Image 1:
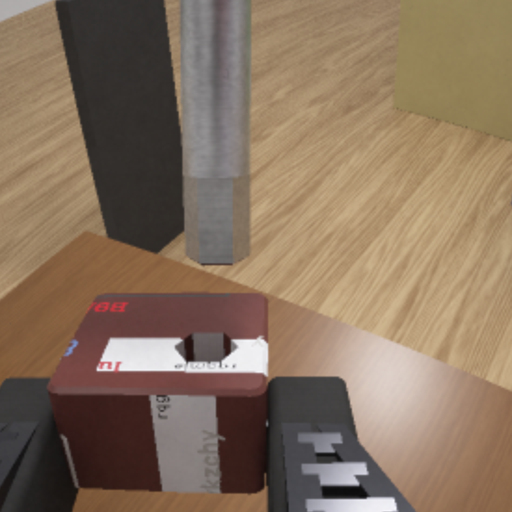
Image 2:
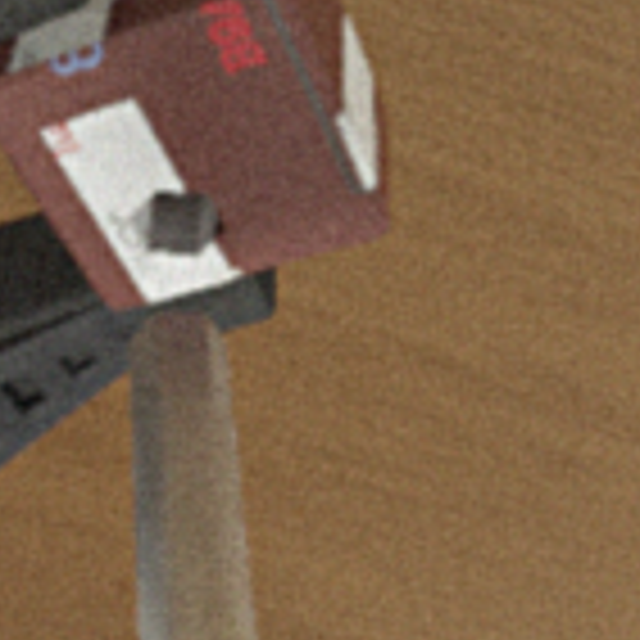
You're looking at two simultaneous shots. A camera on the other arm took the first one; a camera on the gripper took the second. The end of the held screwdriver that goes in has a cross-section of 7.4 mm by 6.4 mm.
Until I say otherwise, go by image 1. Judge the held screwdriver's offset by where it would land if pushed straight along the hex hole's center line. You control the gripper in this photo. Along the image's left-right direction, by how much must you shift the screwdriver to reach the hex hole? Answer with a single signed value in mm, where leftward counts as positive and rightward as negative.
+1.8 mm

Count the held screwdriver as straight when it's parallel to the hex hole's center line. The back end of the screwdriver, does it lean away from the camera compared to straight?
Yes

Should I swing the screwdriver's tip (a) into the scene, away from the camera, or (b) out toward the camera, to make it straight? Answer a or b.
a

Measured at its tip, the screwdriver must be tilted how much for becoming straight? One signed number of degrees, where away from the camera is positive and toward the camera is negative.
+6°
